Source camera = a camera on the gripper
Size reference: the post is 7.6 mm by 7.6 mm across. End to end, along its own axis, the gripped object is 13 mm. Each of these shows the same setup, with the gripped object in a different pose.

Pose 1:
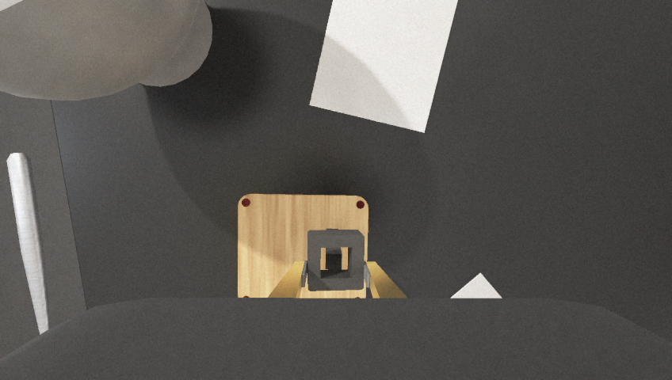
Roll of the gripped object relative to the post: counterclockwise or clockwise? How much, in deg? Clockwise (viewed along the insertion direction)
counterclockwise, 1°
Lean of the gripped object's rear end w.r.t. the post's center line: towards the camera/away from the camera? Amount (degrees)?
towards, 1°

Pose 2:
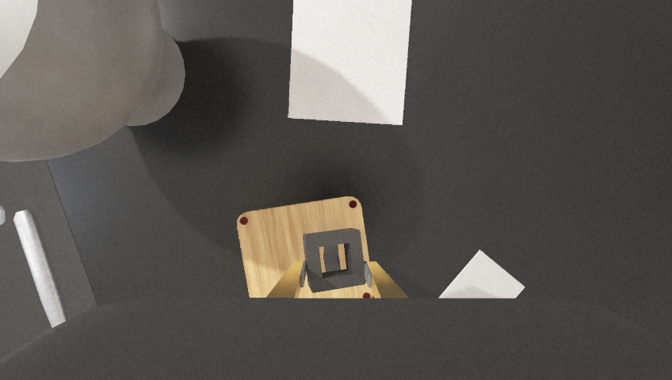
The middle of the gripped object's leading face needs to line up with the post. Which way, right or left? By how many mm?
0 mm
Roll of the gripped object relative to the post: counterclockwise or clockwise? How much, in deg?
clockwise, 3°
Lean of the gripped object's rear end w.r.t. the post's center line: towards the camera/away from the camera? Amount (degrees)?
towards, 8°

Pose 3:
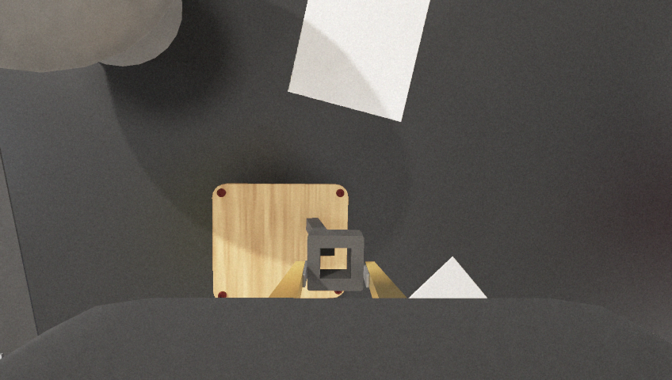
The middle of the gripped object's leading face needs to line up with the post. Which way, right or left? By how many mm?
left, 3 mm
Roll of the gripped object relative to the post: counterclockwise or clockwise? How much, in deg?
counterclockwise, 1°

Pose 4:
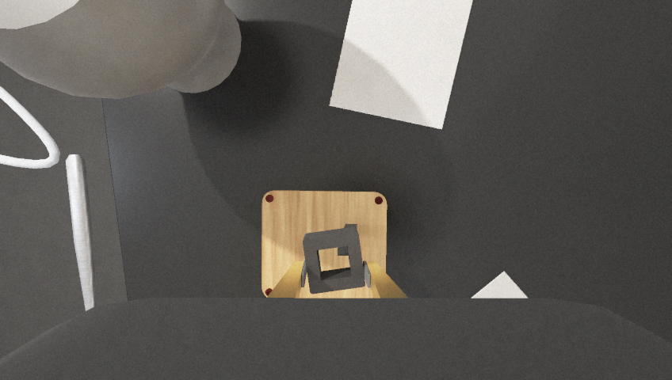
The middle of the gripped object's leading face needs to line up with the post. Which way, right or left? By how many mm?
right, 5 mm
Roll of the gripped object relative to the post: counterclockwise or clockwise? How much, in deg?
counterclockwise, 8°
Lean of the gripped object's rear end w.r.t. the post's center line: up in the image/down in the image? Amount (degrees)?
down, 3°

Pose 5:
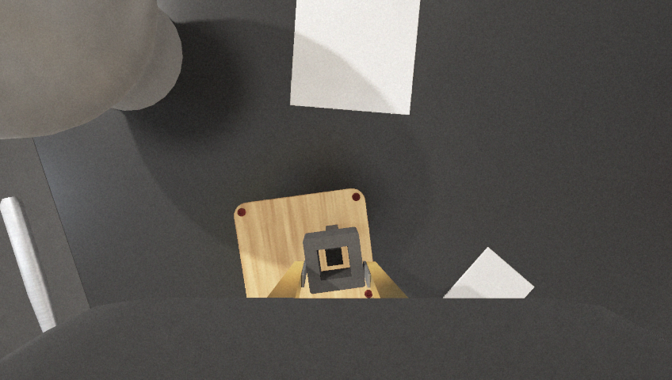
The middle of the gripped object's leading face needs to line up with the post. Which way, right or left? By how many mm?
0 mm
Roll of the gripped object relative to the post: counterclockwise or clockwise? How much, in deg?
0°
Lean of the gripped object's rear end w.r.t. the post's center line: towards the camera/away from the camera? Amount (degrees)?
0°

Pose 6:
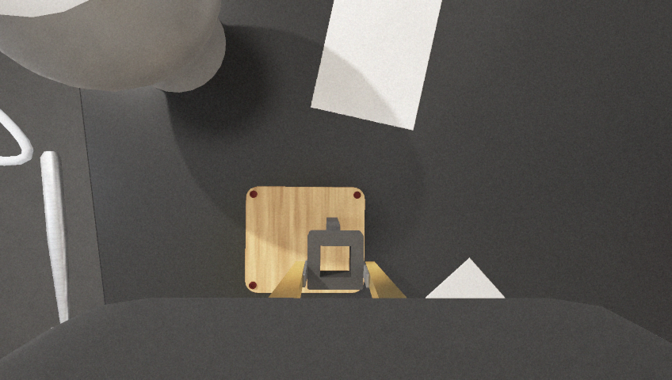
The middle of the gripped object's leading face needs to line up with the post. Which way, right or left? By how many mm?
0 mm
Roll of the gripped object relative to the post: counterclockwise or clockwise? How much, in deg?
0°
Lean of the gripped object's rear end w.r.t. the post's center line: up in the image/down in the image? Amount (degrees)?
0°

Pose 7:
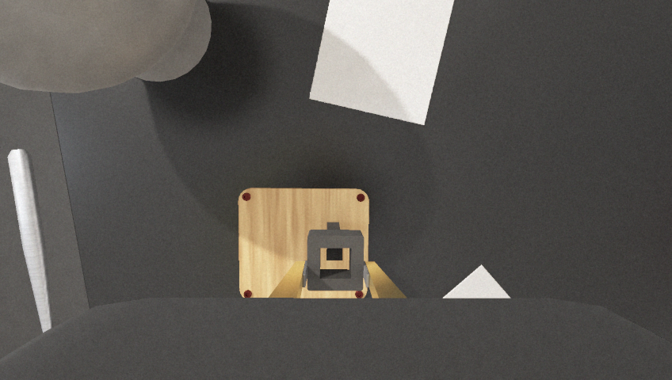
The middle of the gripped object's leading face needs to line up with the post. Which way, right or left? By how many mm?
0 mm
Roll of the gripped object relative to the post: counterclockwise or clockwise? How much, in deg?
0°
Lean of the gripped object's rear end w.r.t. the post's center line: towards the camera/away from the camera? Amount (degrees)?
0°

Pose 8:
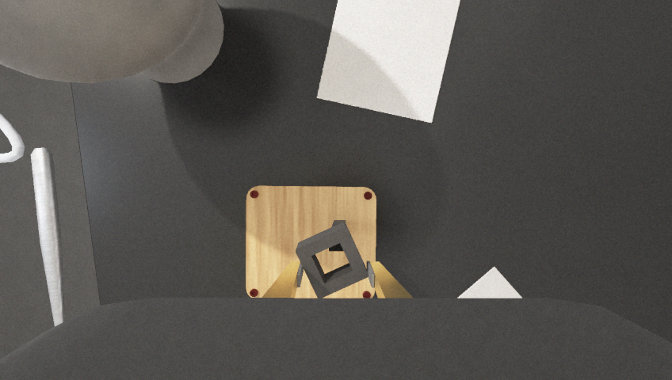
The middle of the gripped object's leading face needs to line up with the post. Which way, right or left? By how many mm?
right, 2 mm
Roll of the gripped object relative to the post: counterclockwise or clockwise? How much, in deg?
counterclockwise, 25°
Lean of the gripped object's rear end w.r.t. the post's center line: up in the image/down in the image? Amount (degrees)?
down, 3°
